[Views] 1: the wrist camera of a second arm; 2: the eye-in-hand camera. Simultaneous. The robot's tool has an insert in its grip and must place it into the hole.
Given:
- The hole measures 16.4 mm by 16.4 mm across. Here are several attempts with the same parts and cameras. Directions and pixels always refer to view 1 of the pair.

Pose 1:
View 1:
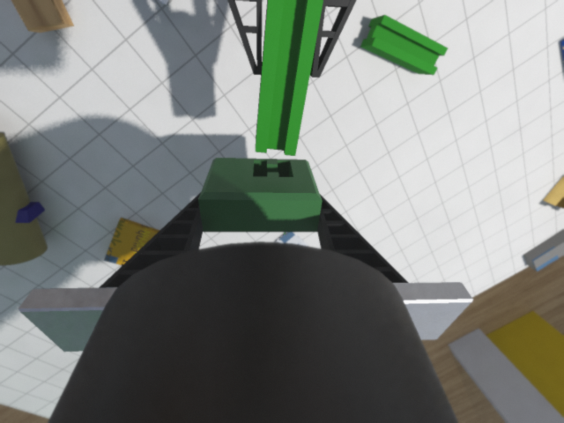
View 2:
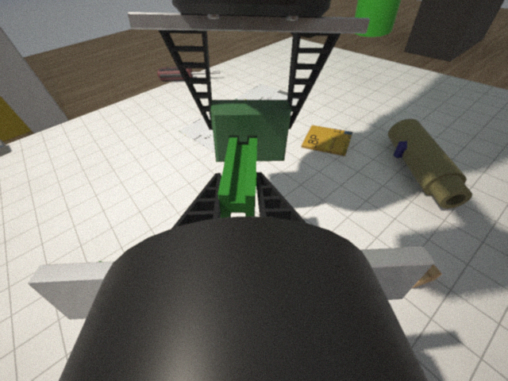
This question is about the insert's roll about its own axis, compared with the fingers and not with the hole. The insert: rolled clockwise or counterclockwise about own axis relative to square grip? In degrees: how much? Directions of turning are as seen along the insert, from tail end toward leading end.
0.0 degrees
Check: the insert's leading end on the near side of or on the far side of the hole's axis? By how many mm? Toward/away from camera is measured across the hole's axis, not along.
5.8 mm to the near side
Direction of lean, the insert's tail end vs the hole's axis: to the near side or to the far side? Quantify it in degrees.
0.3 degrees to the near side
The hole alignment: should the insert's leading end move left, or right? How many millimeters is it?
0.5 mm left
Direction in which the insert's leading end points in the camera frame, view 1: [-0.14, 0.81, 0.56]
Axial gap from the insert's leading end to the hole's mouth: 11.7 mm

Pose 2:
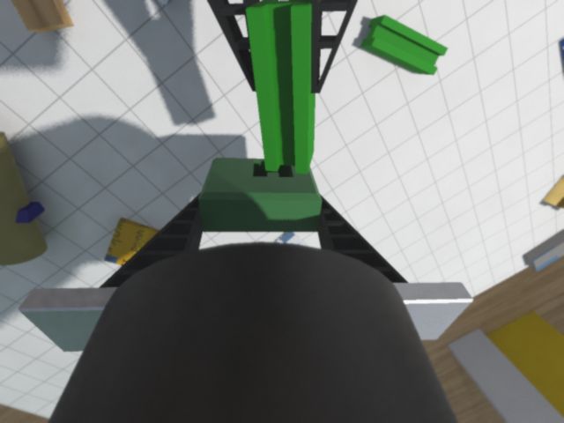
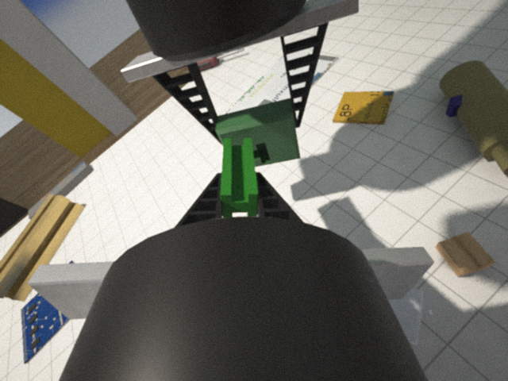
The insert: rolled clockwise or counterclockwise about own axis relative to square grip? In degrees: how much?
0.0 degrees
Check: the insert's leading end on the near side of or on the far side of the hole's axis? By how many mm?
14.4 mm to the near side
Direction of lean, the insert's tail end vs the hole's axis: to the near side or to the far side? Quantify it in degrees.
9.3 degrees to the near side
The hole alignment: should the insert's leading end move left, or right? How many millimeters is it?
6.9 mm left
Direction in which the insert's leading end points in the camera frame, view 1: [0.06, 0.72, 0.69]
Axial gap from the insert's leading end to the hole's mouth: 9.9 mm

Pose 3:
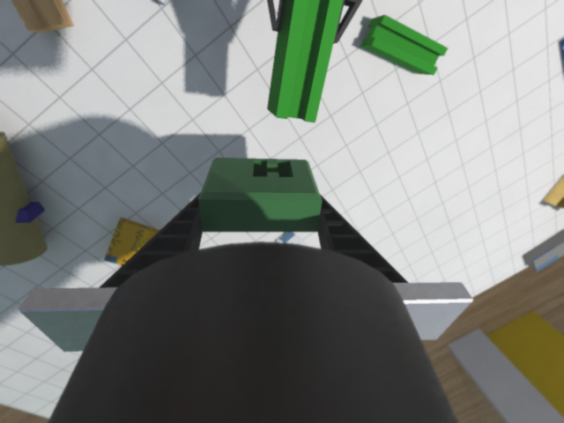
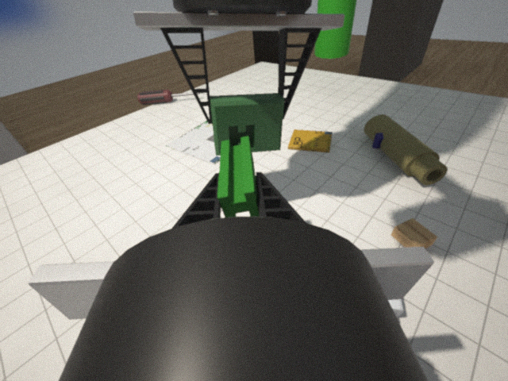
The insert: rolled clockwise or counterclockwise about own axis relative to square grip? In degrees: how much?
11.1 degrees counterclockwise
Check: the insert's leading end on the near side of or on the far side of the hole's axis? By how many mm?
2.2 mm to the near side
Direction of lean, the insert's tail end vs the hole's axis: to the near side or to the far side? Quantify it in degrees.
5.8 degrees to the far side
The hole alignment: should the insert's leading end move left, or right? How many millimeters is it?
6.0 mm left
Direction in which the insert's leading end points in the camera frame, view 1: [-0.17, 0.86, 0.47]
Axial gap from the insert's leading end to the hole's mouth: 22.4 mm

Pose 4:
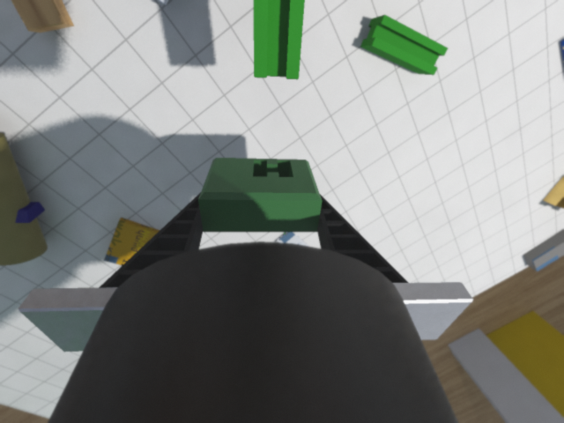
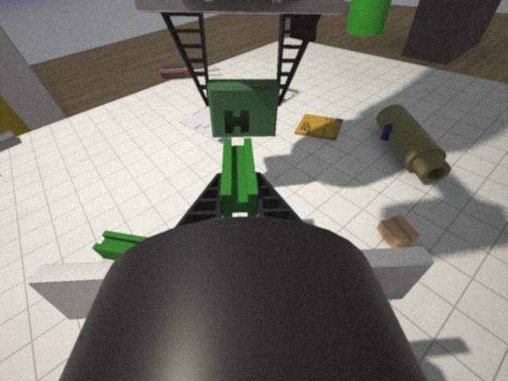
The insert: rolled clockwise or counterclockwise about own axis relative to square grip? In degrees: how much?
0.0 degrees
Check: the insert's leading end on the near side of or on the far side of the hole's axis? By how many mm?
0.0 mm
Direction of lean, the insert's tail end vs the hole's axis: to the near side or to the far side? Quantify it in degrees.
0.0 degrees
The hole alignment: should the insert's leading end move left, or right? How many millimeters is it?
0.0 mm
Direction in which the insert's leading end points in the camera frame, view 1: [-0.05, 0.82, 0.57]
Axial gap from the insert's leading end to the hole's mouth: 35.4 mm

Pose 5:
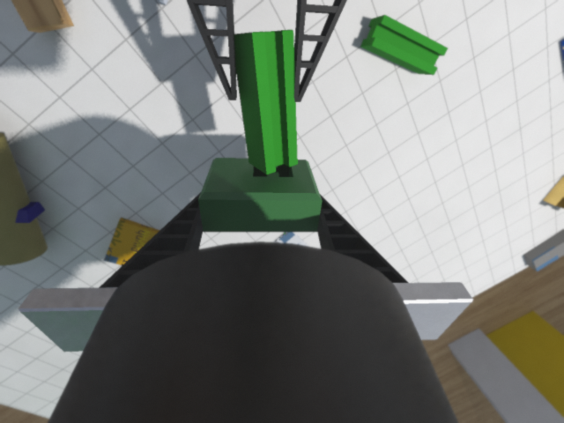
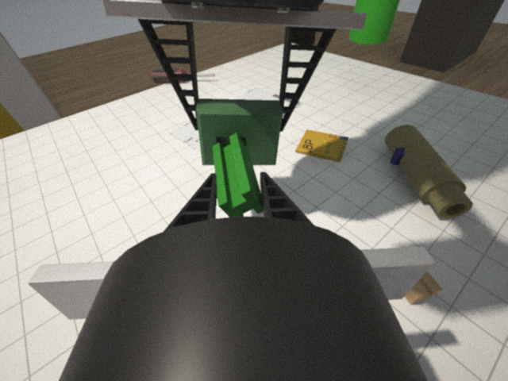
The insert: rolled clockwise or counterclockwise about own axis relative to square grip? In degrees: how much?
28.2 degrees counterclockwise
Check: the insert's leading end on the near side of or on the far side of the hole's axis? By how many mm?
2.2 mm to the near side
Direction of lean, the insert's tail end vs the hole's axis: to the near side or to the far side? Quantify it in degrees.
1.2 degrees to the far side
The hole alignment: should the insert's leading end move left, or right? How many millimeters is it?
0.1 mm left
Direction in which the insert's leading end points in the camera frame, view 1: [0.06, 0.83, 0.55]
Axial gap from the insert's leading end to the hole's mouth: 2.9 mm
